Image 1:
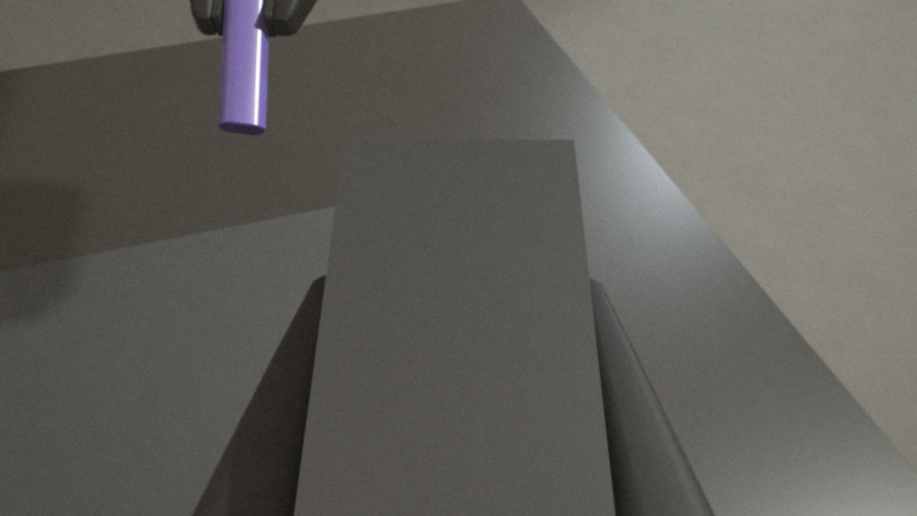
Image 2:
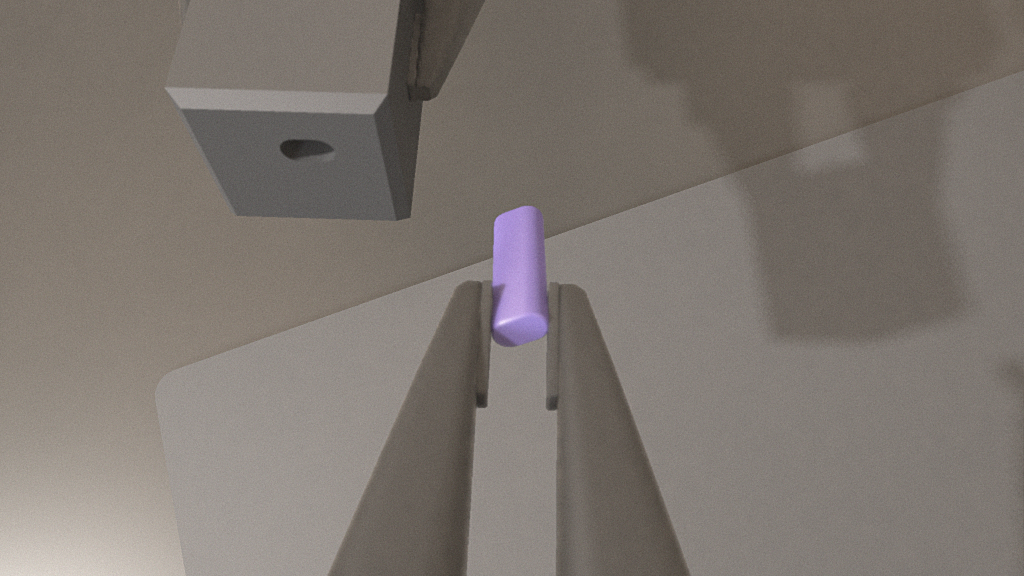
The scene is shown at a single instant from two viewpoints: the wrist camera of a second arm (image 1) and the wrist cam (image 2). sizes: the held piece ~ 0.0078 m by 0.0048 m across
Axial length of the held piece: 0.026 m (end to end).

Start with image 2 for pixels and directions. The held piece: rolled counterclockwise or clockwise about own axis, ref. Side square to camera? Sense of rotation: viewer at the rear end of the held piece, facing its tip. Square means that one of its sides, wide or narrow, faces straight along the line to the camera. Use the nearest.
counterclockwise
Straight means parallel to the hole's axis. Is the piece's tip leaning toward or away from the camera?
It's leaning away from the camera.
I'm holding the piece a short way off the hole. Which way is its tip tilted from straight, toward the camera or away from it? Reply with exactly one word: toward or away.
away
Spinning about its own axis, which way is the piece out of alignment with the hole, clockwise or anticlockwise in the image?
It's out anticlockwise.
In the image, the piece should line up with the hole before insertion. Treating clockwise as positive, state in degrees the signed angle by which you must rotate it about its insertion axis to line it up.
+24°
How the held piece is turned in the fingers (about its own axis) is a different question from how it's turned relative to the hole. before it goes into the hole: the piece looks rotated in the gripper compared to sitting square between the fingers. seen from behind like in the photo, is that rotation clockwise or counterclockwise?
counterclockwise
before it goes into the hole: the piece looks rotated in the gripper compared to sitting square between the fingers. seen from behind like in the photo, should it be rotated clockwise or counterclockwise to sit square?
clockwise
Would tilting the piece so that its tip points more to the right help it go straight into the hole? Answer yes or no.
no
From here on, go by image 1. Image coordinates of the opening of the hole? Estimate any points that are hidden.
(442, 180)
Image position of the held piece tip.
(242, 129)
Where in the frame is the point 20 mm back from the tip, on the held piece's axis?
(246, 21)
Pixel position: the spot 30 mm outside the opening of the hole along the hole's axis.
(445, 57)
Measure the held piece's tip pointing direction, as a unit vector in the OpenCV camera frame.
[0.02, 0.98, -0.20]
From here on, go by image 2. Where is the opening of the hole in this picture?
(307, 151)
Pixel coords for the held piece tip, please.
(518, 221)
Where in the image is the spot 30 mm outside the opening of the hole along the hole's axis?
(277, 318)
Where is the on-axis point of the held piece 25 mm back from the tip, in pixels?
(520, 327)
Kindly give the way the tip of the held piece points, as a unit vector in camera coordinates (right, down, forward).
[0.00, -0.62, 0.78]
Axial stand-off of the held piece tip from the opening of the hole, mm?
12 mm
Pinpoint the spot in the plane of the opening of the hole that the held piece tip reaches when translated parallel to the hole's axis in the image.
(520, 160)
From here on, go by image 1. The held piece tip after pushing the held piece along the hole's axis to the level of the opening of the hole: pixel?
(229, 181)
